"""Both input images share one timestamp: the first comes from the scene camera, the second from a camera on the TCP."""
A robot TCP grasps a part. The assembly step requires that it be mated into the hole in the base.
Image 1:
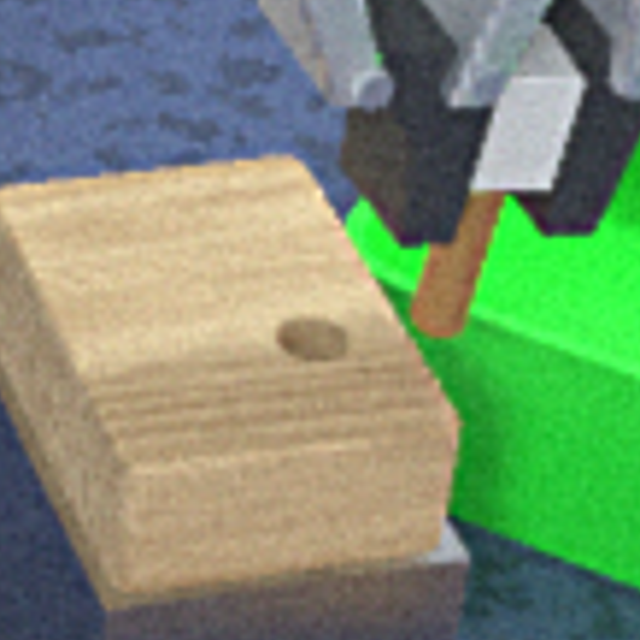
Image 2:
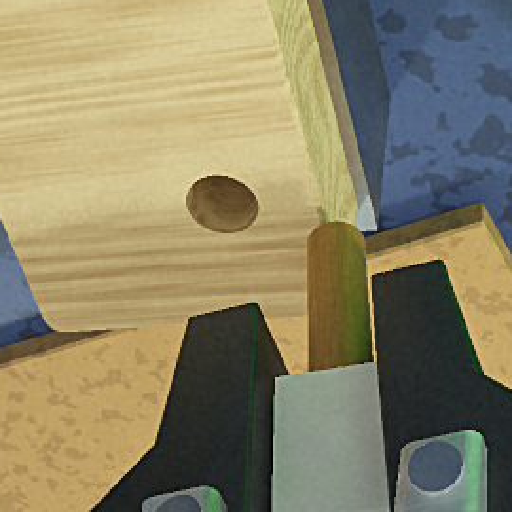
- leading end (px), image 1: [435, 325]
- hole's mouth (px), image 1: [313, 338]
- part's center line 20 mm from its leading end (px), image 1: [478, 190]
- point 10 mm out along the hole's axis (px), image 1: [323, 271]
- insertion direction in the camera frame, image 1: [-0.10, 0.86, 0.49]
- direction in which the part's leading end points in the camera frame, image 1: [-0.22, 0.85, 0.47]
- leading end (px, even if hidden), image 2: [335, 237]
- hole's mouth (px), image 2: [222, 204]
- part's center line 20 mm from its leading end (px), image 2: [341, 372]
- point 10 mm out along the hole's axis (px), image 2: [205, 262]
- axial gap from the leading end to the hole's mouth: 0.0031 m
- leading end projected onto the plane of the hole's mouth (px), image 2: [338, 220]
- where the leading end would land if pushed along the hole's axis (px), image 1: [431, 345]
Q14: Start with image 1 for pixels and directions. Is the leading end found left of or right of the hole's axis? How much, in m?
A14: 0.0143 m right
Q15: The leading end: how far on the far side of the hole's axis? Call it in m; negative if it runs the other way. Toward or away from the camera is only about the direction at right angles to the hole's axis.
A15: +0.0027
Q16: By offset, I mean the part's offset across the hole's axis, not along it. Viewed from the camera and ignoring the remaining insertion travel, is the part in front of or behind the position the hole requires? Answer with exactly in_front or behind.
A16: behind
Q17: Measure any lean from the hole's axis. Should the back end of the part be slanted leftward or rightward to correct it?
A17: It should be slanted leftward.
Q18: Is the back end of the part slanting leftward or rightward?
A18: It slants rightward.
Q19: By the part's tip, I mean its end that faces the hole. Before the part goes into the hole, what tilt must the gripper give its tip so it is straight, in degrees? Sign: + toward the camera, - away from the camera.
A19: -2°
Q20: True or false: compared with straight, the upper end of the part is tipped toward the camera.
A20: False
